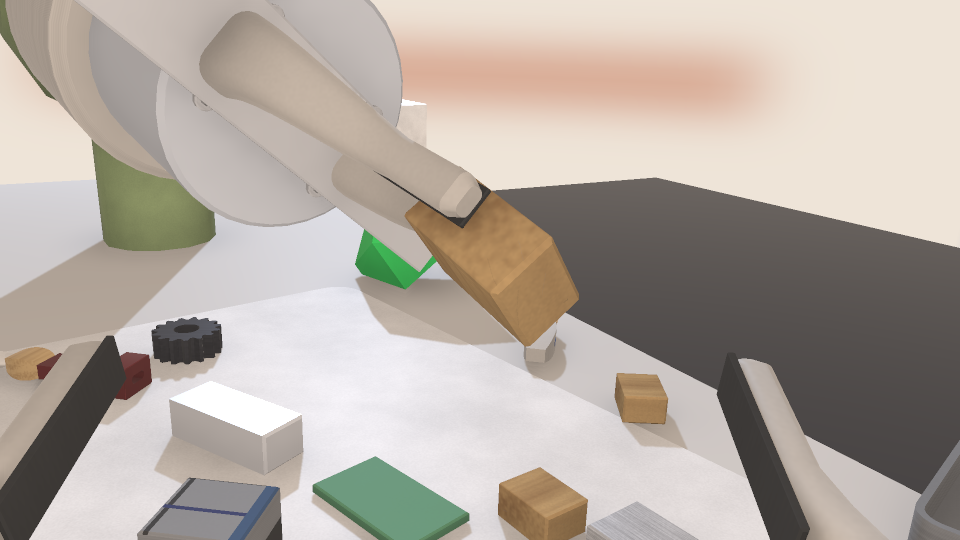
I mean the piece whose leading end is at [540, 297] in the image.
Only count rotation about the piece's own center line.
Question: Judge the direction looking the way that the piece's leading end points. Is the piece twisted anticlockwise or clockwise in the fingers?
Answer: Anticlockwise

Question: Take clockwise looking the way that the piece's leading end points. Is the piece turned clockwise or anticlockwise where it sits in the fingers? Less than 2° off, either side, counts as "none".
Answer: Anticlockwise

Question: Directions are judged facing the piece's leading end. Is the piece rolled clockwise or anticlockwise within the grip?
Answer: Clockwise
